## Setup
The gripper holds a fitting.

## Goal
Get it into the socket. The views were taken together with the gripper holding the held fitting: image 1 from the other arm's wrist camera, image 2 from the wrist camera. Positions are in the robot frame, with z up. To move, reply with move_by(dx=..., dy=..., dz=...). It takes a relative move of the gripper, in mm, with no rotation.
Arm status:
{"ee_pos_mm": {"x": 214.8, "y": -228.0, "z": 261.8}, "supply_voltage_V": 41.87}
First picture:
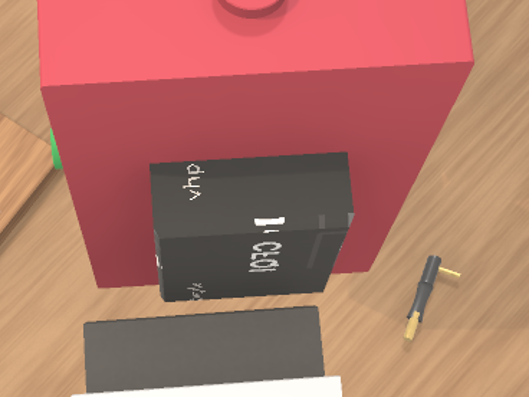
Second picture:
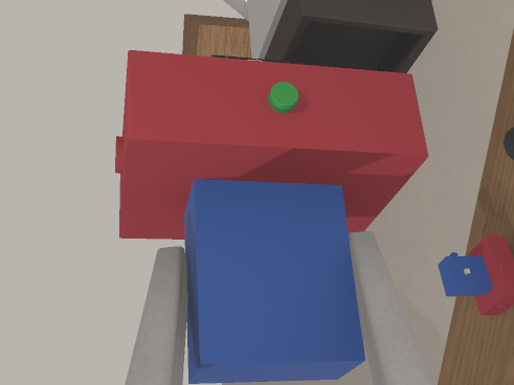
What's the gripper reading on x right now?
214.8 mm
